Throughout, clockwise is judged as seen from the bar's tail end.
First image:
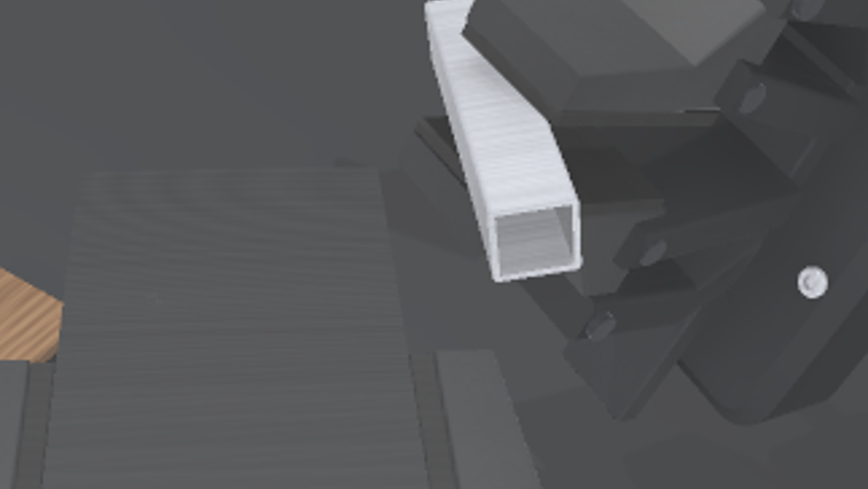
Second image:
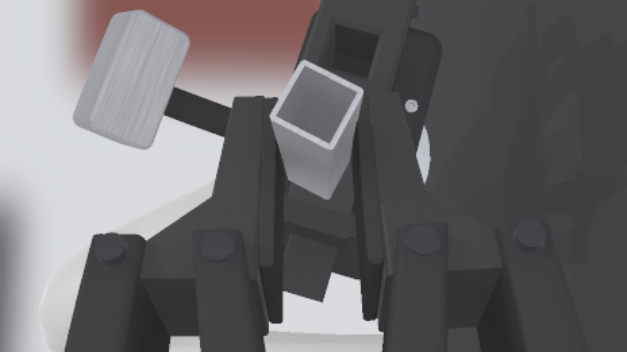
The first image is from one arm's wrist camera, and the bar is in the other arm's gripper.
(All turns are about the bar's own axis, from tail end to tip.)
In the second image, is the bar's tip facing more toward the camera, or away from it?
away
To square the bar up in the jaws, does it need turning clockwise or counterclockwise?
counterclockwise
